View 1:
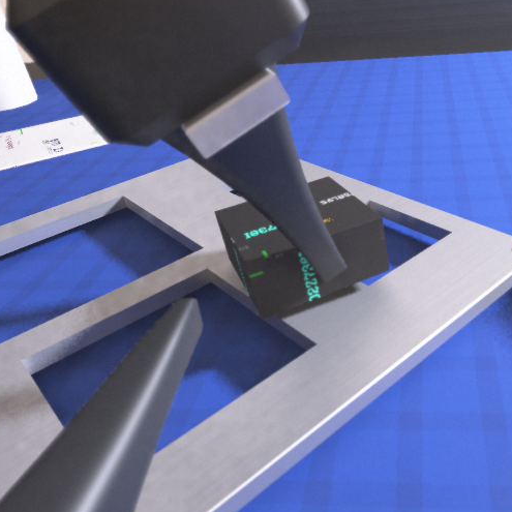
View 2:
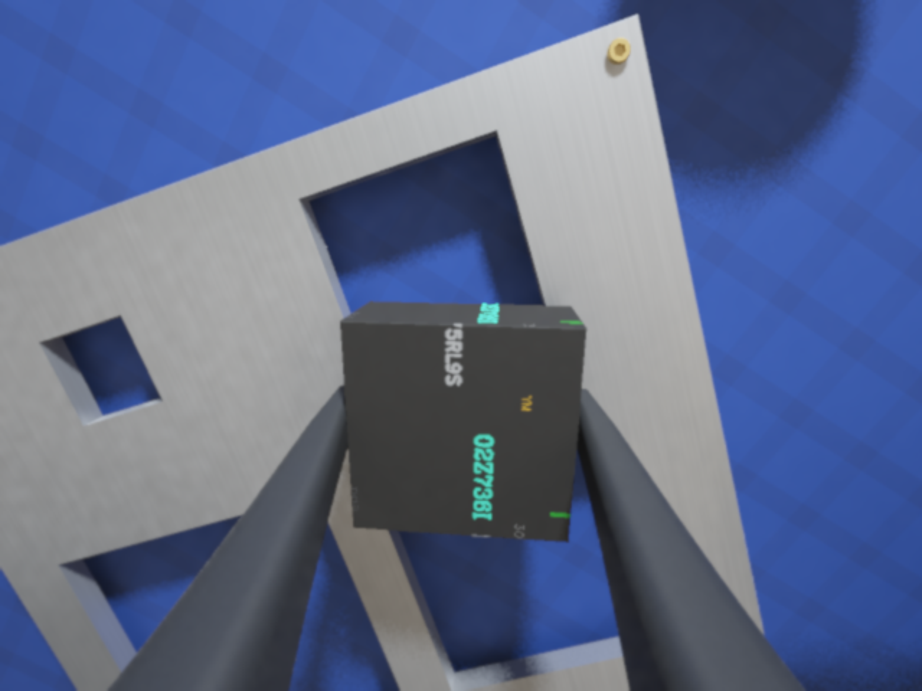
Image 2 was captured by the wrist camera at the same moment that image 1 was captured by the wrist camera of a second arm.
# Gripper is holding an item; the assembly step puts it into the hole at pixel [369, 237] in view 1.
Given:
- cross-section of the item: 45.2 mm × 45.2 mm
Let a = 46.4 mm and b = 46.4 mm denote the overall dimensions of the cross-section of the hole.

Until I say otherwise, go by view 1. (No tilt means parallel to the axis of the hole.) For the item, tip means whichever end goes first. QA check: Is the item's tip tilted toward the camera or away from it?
The tip is tilted 2° toward the camera.
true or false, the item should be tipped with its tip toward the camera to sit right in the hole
false
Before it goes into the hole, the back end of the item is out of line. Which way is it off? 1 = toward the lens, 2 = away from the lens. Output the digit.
2
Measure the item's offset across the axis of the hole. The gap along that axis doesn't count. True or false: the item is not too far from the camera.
True
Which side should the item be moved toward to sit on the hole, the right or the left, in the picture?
right
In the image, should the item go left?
No
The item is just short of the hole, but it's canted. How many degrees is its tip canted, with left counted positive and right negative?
-3°
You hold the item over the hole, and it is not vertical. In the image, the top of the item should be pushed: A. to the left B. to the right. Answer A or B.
B
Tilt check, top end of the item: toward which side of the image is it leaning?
Left
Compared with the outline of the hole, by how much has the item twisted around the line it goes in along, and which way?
Clockwise, 18°.
